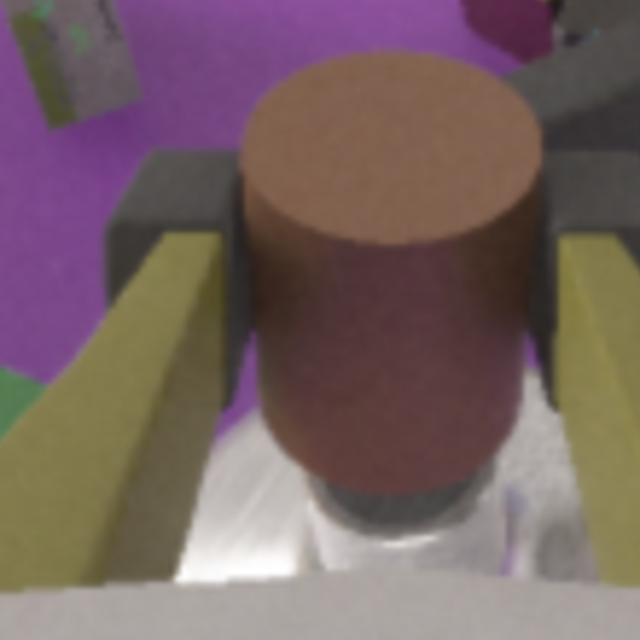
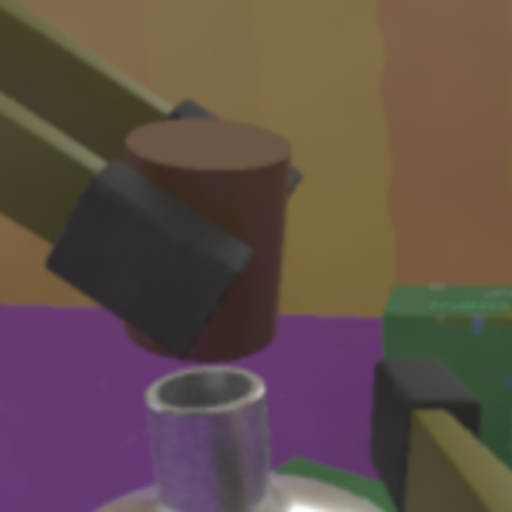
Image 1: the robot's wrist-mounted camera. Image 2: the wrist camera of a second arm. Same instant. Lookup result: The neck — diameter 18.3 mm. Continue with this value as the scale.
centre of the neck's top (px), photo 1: (398, 452)
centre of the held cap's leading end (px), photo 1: (390, 390)
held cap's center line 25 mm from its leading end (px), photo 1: (391, 175)
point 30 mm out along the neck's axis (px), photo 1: (365, 258)
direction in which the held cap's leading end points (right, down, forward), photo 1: [0.00, 0.78, 0.63]
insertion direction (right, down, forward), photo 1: [0.10, 0.65, 0.75]
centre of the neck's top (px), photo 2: (204, 388)
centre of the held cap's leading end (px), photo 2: (200, 326)
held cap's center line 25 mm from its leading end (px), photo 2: (207, 166)
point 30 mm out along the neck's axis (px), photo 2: (185, 195)
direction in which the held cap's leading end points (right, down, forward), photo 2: [-0.03, 0.88, 0.46]
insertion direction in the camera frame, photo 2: [0.10, 0.94, 0.33]
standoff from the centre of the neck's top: 10.1 mm
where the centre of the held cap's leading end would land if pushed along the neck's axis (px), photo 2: (206, 389)
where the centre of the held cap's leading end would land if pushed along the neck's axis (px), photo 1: (399, 449)
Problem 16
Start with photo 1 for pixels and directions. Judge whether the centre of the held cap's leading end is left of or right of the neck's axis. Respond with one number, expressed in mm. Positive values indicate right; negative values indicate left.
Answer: 0.2
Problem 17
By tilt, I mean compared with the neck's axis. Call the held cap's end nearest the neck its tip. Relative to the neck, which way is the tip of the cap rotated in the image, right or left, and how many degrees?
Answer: Left, 7 degrees
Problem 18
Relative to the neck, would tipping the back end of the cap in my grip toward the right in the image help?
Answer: No
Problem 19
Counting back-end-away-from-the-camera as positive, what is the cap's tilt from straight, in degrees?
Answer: 9 degrees
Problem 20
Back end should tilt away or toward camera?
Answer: toward
